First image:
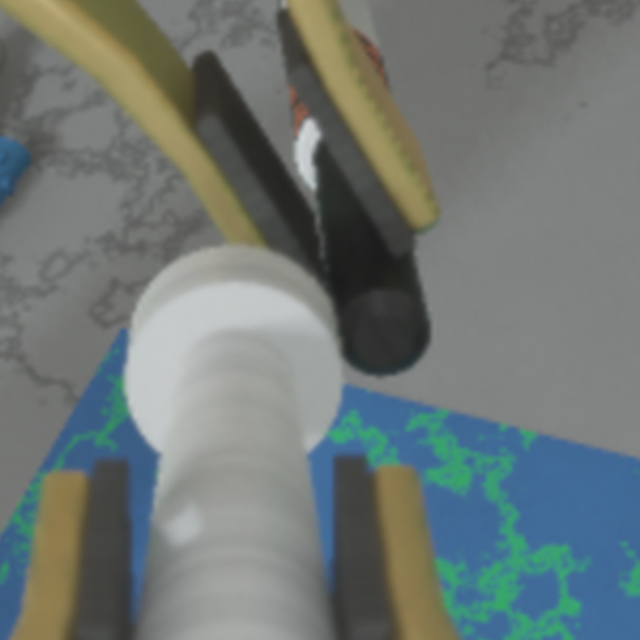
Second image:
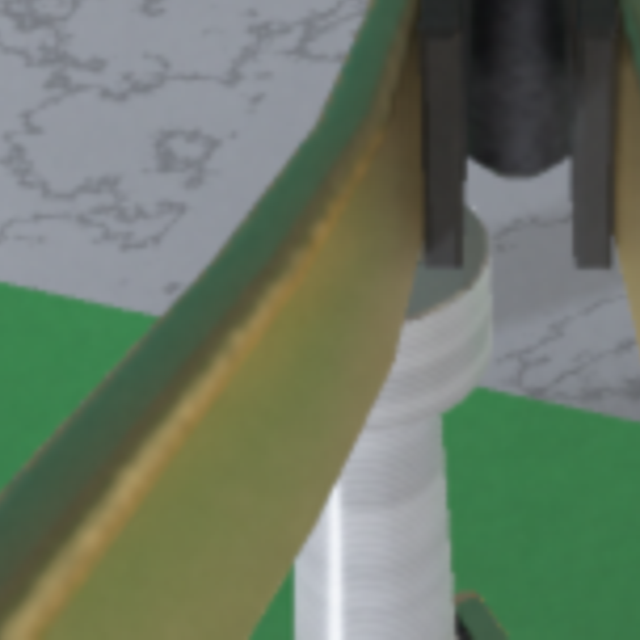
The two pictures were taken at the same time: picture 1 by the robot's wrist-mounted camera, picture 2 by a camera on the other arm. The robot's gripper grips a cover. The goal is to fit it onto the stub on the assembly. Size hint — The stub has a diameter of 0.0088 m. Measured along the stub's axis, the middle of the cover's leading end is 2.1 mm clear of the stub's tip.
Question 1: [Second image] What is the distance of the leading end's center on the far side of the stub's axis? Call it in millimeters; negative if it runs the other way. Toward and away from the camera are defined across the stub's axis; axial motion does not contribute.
-7.3
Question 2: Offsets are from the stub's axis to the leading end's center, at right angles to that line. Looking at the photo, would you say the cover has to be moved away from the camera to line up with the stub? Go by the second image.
Yes
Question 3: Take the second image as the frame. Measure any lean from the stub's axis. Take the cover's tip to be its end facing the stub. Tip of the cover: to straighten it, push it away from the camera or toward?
Toward
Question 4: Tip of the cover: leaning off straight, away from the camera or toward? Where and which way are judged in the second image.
Away
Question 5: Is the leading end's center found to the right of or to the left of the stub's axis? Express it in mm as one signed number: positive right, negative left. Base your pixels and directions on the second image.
-11.5
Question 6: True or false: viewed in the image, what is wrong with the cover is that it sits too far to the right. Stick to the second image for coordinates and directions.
False
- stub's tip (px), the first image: [384, 341]
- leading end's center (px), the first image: [234, 340]
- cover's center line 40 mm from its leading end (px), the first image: [234, 572]
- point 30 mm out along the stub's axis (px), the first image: [415, 511]
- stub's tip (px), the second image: [518, 158]
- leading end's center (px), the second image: [362, 245]
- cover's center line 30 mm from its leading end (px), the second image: [374, 584]
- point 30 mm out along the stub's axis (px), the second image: [518, 479]
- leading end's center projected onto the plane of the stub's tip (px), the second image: [362, 220]
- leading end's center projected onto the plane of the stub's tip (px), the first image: [233, 330]
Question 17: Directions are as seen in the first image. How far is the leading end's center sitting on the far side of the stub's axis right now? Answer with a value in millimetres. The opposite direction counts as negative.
-2.6
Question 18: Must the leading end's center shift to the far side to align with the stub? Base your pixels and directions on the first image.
yes
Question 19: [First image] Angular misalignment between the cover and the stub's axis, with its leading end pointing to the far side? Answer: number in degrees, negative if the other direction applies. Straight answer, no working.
2
